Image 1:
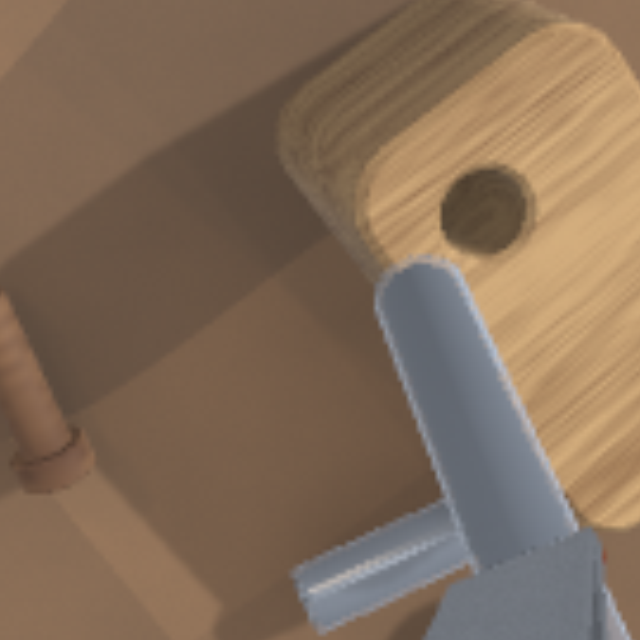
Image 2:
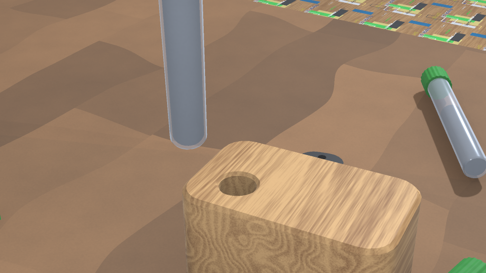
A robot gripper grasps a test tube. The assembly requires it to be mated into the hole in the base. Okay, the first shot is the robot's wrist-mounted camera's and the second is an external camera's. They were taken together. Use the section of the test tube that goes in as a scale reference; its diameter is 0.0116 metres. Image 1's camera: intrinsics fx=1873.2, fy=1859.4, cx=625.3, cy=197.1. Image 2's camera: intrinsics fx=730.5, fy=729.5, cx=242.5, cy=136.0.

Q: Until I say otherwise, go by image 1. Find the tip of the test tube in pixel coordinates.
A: [418, 291]
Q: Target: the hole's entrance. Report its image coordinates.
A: [486, 215]
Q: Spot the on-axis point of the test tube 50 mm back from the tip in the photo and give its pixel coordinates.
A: [521, 540]
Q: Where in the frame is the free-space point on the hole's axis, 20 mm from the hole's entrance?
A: [540, 255]
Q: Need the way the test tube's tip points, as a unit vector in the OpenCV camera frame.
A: [-0.30, -0.47, 0.83]
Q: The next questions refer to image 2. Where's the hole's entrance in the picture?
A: [237, 183]
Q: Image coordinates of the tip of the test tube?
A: [188, 137]
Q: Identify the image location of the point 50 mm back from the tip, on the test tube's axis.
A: [180, 2]
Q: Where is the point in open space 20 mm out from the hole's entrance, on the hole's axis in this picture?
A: [236, 132]
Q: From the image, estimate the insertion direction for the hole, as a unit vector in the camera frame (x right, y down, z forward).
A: [0.01, 0.87, 0.50]
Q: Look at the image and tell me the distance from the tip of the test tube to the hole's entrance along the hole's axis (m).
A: 0.0238 m
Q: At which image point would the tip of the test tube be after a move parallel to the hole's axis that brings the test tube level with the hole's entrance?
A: [191, 200]
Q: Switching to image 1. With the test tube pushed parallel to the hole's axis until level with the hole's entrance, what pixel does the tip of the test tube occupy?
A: [361, 239]
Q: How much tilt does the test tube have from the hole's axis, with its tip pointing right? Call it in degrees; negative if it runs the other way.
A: 6.3
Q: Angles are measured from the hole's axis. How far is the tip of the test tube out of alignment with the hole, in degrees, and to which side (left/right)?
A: 6.3 degrees, right
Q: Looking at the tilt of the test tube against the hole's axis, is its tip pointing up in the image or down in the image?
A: up
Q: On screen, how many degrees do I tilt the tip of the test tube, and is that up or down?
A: 13.0°, down
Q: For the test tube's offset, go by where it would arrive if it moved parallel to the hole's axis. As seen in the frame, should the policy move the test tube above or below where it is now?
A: Above
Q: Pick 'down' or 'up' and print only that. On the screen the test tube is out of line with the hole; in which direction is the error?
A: down
